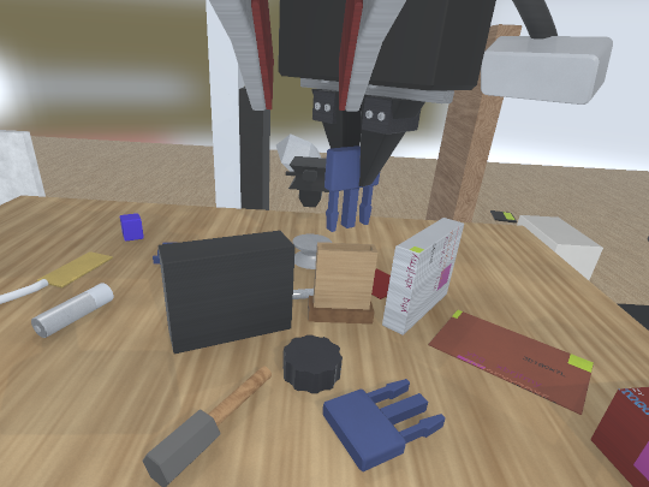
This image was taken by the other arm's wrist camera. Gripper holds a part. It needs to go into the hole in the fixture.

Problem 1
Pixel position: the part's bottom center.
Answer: (347, 226)

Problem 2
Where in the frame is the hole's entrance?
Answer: (346, 247)

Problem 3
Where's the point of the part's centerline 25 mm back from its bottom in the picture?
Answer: (351, 189)

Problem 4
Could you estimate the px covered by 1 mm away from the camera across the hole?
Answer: 0.6

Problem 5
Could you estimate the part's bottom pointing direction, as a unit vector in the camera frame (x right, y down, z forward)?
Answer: [-0.04, 0.88, 0.48]

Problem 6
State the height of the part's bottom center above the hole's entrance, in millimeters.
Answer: 11.3

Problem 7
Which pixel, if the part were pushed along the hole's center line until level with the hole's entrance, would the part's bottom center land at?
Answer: (345, 241)

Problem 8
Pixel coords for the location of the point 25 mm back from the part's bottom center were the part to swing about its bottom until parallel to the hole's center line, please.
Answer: (351, 189)

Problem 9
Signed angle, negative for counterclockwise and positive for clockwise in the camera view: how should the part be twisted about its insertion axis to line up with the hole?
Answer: 29.3°

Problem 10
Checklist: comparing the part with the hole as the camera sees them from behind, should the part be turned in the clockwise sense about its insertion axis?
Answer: Yes

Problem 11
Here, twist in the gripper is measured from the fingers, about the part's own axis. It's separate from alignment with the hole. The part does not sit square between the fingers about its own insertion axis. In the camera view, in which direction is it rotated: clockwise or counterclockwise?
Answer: Clockwise

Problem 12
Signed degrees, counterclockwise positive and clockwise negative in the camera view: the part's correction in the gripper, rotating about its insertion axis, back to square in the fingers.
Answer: 13.1°

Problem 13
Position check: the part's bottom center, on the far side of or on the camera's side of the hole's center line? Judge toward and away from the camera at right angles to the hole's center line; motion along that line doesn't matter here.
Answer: Far side

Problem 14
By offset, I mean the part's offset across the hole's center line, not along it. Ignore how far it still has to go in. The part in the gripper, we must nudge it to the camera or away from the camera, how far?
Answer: To the camera, 8.3 mm.

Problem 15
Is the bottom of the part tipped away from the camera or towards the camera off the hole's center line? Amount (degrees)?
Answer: 1.5 degrees away
